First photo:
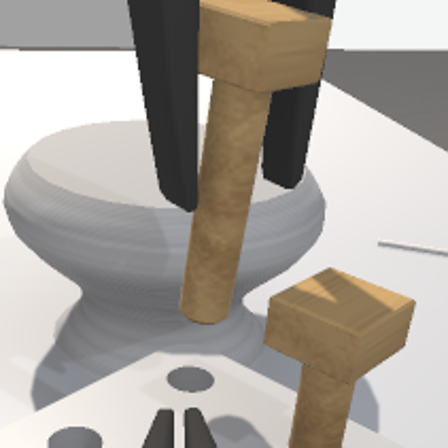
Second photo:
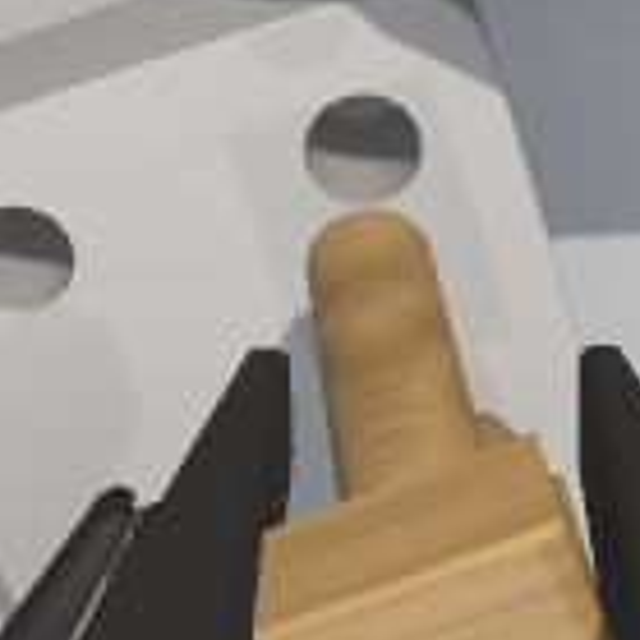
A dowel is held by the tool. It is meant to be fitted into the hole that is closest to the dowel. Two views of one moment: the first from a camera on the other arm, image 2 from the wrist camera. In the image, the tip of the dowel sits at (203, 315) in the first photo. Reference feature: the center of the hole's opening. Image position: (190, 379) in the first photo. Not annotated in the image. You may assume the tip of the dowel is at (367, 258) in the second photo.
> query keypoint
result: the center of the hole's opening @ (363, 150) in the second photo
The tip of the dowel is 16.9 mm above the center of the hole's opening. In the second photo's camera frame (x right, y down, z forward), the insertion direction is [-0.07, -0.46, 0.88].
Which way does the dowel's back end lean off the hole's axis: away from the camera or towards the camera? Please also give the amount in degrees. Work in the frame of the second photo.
4° away

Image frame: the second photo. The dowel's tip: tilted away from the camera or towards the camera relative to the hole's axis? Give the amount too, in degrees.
4° towards

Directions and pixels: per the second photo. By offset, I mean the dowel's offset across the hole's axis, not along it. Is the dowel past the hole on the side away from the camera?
Yes

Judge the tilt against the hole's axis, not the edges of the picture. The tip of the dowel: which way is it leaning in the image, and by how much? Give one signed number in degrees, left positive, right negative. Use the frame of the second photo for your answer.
4°

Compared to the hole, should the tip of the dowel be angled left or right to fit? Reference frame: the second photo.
Right.

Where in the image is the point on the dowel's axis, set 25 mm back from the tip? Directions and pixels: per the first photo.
(223, 194)

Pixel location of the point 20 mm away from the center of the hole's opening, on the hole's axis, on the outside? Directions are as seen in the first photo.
(196, 295)

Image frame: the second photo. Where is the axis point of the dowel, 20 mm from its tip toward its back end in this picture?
(393, 383)

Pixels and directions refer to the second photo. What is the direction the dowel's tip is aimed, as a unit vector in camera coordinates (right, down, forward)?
[-0.14, -0.51, 0.85]

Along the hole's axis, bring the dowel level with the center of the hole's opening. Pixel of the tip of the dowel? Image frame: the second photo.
(363, 183)

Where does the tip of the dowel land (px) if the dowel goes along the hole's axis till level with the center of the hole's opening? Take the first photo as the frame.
(197, 386)

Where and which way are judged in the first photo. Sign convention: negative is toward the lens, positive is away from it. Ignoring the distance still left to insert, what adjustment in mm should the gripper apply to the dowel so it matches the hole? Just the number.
2.6

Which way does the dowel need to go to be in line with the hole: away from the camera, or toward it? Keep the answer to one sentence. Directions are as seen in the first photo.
It needs to go away from the camera.
